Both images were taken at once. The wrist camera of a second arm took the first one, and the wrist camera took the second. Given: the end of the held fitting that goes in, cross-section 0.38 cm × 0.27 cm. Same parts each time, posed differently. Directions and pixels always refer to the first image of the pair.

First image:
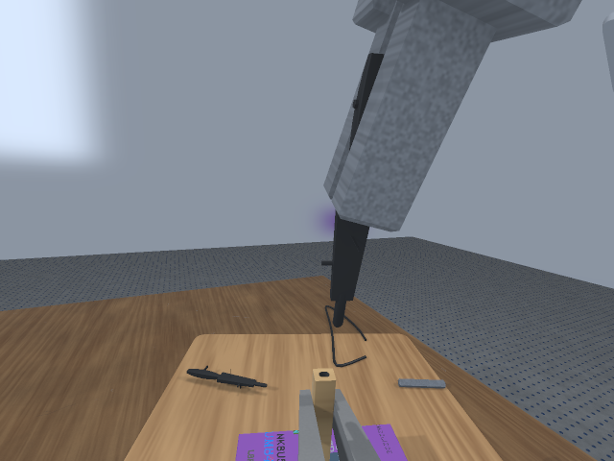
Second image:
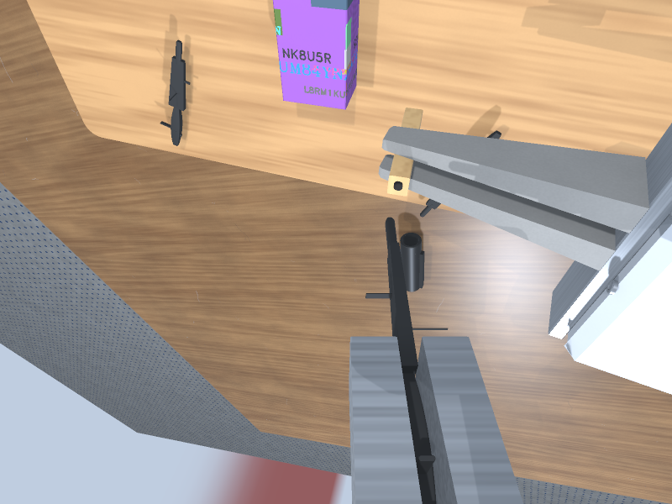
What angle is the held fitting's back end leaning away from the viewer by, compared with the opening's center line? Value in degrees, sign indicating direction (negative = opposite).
-13
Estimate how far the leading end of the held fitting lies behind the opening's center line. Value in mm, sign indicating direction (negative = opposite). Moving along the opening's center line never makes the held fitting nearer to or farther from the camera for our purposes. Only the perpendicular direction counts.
+1.0
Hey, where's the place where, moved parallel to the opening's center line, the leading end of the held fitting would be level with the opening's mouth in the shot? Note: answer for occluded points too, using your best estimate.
(333, 373)
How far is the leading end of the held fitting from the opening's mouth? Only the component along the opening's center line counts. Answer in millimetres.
20.1 mm

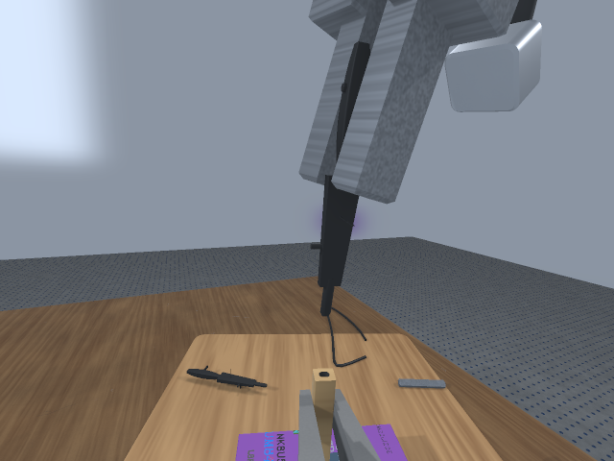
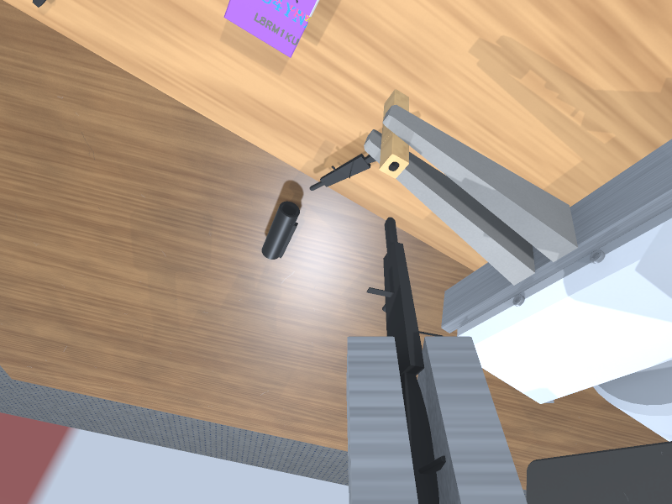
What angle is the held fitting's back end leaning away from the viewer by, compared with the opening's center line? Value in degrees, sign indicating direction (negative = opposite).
-6
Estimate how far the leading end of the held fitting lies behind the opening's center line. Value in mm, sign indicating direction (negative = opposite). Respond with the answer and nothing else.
-0.3
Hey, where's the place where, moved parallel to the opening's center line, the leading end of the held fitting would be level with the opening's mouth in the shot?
(321, 374)
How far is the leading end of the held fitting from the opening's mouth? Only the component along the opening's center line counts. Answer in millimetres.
24.4 mm

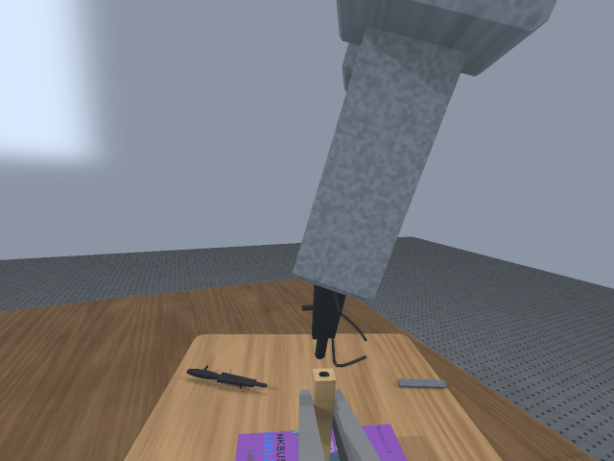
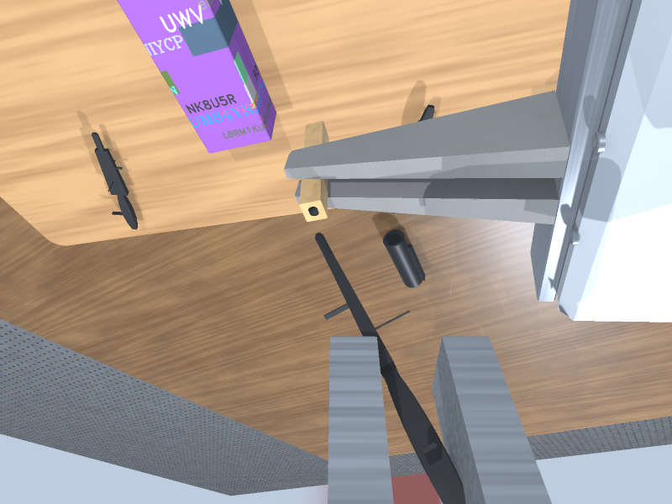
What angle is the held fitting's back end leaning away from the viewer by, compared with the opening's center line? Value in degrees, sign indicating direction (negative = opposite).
-21
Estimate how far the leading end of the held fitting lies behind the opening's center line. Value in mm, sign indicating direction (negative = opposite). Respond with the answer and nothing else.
-1.6
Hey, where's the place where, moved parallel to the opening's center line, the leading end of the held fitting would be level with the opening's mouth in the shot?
(318, 376)
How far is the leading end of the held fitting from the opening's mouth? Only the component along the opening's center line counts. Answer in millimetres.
8.3 mm

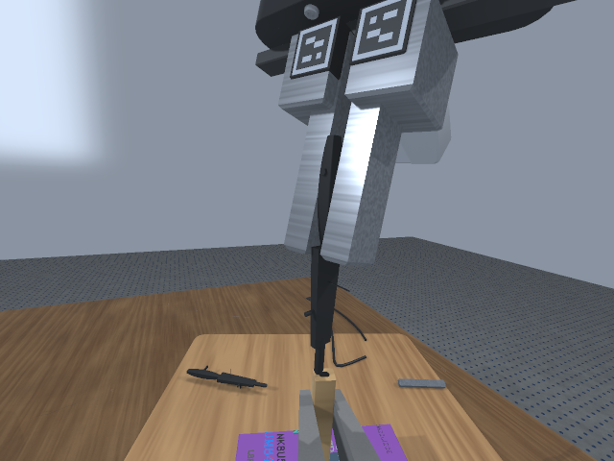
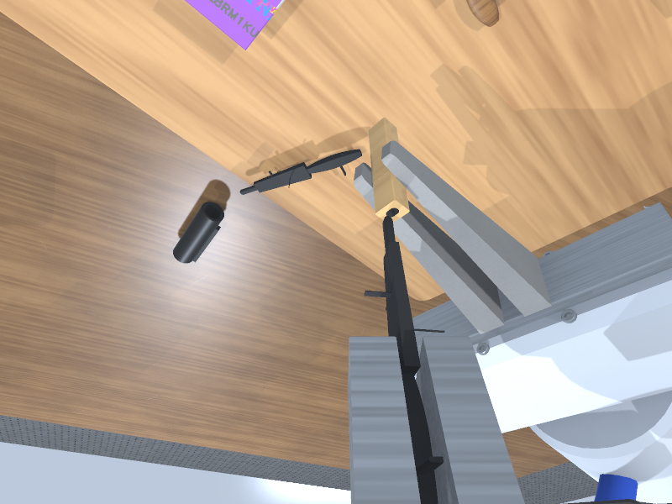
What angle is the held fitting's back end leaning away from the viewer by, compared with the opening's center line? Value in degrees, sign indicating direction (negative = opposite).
-1
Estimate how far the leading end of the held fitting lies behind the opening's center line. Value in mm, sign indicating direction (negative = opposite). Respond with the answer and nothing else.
-0.6
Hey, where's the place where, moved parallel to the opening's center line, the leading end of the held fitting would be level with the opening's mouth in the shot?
(318, 374)
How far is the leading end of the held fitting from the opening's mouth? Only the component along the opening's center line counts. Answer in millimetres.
0.9 mm

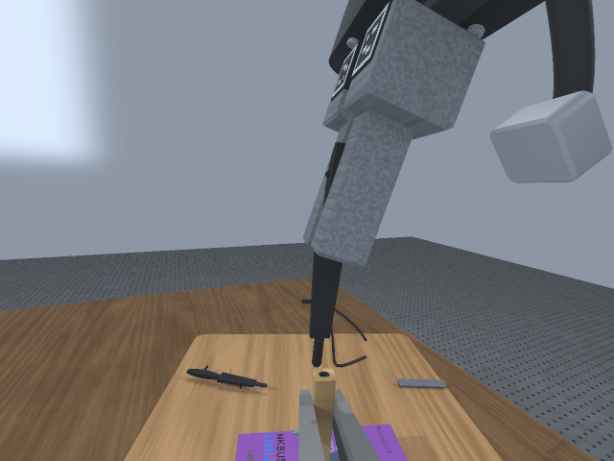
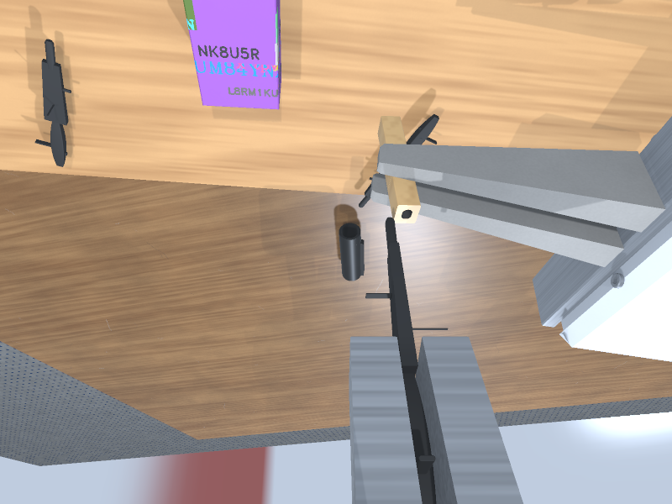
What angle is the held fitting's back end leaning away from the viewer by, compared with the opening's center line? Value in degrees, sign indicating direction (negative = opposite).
+4
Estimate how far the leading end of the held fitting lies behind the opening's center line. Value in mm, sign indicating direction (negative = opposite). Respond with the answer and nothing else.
+4.2
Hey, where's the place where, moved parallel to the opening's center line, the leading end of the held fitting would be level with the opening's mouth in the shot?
(316, 366)
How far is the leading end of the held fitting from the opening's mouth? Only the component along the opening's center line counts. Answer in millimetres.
0.3 mm
